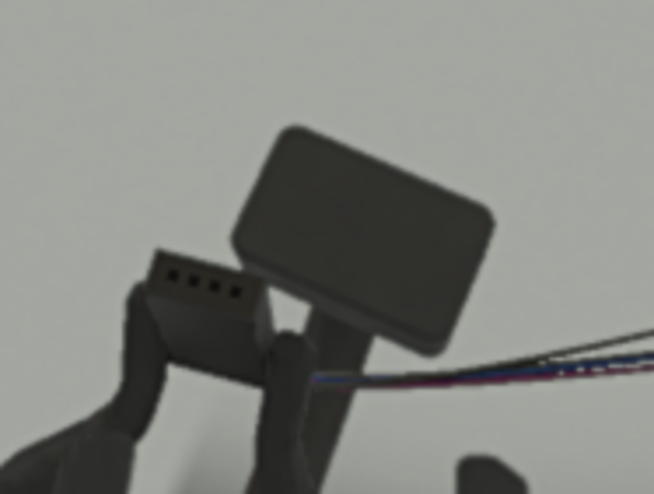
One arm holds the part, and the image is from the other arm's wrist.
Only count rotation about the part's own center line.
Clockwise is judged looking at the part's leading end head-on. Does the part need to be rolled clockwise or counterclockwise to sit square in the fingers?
Clockwise
